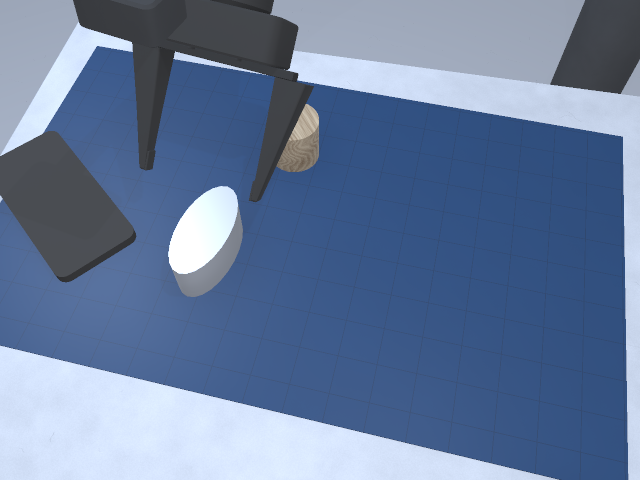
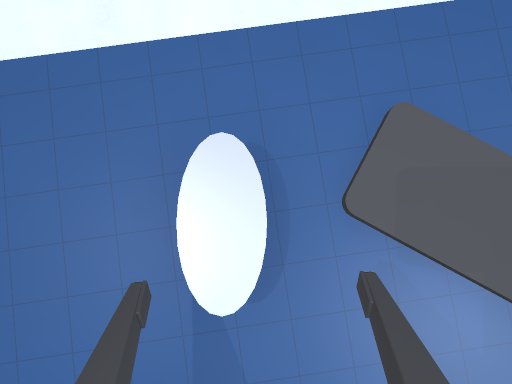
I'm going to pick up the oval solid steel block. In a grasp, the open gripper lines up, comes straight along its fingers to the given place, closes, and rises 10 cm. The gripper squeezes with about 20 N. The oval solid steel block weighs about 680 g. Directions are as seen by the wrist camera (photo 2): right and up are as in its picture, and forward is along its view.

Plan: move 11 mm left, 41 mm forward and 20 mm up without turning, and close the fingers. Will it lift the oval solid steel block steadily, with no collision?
Yes.

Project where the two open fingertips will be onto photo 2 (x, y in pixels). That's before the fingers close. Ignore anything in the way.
[150, 227] and [314, 220]

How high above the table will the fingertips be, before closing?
12 mm

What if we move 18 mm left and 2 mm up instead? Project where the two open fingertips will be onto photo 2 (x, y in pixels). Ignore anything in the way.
[101, 282] and [310, 273]

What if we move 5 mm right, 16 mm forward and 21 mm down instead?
[171, 327] and [359, 318]

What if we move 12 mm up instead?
[149, 257] and [357, 248]

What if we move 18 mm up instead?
[149, 240] and [357, 231]
